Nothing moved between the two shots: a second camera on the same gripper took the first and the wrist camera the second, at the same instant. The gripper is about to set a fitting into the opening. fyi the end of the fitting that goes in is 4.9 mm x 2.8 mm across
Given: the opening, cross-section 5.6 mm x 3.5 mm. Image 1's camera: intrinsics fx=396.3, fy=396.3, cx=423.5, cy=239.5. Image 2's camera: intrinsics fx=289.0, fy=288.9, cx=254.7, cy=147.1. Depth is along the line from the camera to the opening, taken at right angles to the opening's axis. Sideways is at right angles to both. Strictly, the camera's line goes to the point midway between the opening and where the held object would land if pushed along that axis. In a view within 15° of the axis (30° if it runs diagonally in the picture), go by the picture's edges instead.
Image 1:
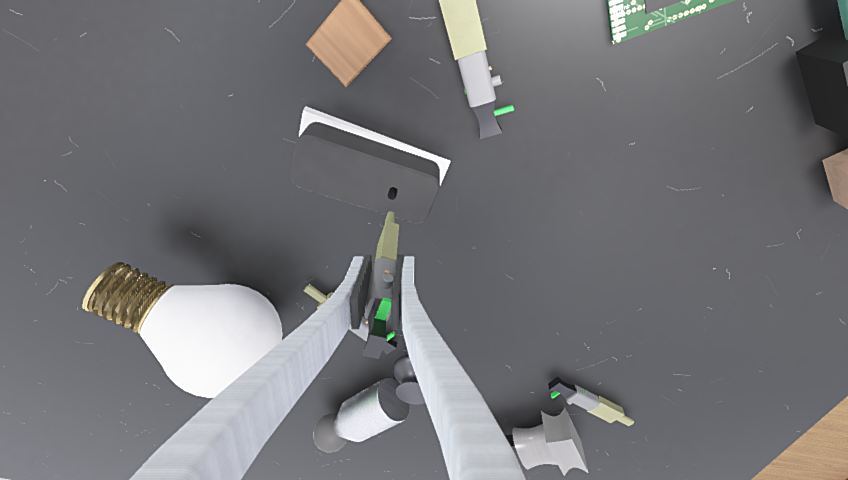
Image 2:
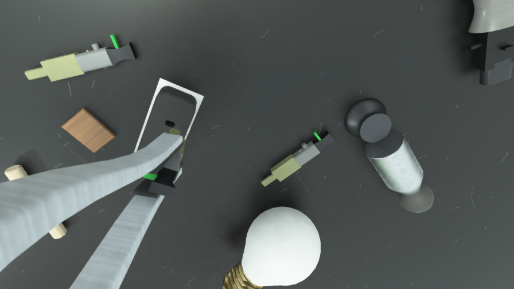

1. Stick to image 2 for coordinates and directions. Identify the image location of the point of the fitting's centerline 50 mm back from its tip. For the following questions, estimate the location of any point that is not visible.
(164, 177)

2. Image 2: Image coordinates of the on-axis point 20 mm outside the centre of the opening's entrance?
(164, 138)

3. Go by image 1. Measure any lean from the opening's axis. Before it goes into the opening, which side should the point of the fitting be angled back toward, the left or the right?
It should be angled back toward the right.

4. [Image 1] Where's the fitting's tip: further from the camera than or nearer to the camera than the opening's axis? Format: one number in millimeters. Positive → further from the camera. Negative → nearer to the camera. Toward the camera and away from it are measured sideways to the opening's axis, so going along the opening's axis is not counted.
3.9

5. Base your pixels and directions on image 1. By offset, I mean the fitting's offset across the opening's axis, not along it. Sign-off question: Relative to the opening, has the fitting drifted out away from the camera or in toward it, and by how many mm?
Out away from the camera, 3.9 mm

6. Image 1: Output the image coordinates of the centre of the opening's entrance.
(392, 193)

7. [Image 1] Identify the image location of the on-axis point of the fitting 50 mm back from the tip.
(377, 321)

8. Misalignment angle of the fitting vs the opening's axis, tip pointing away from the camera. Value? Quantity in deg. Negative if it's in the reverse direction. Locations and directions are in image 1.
-1

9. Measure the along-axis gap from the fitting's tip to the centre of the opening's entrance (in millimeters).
10.2 mm

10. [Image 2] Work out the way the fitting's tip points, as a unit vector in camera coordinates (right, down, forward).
[-0.17, -0.41, 0.90]

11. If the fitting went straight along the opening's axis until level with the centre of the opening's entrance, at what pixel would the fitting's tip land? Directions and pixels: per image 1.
(392, 202)

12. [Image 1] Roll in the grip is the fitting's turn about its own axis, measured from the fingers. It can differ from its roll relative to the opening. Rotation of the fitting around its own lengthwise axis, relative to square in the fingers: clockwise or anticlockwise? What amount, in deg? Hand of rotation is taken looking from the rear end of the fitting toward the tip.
clockwise, 19°

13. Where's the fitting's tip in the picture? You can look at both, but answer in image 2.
(175, 131)

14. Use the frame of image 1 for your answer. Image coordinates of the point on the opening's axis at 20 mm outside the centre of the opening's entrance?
(387, 222)

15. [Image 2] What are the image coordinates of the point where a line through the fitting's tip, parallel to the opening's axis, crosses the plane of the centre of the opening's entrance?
(177, 124)

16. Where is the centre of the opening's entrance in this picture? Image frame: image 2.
(169, 123)

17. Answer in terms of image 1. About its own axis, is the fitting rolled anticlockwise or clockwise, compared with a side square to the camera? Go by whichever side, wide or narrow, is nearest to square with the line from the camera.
clockwise

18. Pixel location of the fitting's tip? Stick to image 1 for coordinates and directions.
(390, 216)
